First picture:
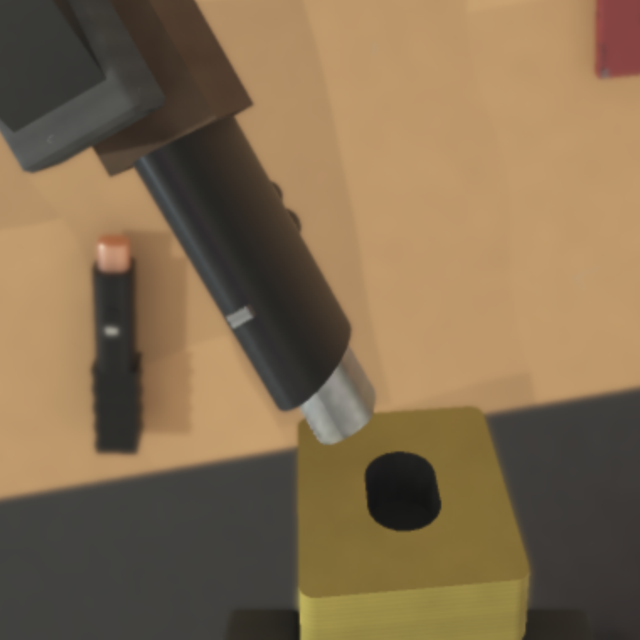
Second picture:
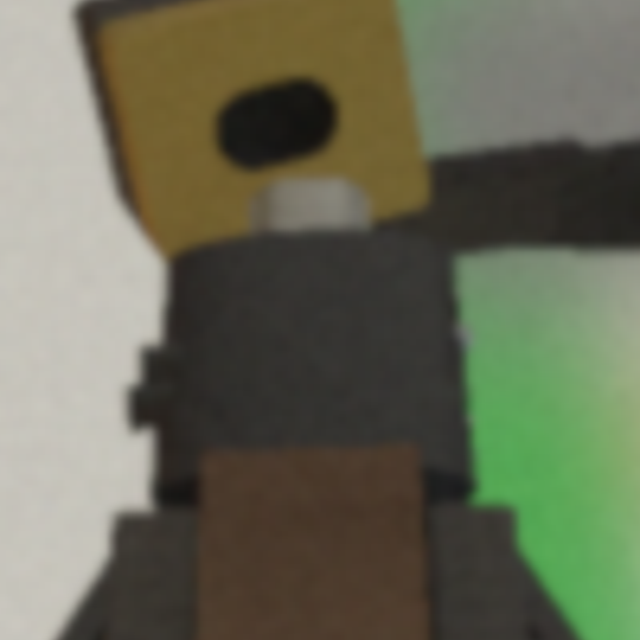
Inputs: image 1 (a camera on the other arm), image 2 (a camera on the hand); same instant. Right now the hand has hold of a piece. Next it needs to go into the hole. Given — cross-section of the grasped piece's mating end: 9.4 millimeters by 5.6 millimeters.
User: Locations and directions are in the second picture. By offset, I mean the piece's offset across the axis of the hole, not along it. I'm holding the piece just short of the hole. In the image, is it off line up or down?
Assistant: down

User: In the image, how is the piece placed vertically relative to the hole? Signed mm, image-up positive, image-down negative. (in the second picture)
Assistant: -5 mm

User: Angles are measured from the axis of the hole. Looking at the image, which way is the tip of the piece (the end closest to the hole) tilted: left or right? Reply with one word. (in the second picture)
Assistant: right

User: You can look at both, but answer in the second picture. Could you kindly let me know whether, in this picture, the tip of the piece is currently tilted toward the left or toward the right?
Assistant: The tip is tilted toward the right.

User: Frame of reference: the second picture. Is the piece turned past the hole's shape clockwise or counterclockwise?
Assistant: clockwise

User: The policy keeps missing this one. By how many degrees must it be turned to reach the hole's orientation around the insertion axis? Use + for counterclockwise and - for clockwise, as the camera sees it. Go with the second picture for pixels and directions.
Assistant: 5.1°

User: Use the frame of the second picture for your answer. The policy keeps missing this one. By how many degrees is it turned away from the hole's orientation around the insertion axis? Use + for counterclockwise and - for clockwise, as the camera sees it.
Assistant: -5.1°

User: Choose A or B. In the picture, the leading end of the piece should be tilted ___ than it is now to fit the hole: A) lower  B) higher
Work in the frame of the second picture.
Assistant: A
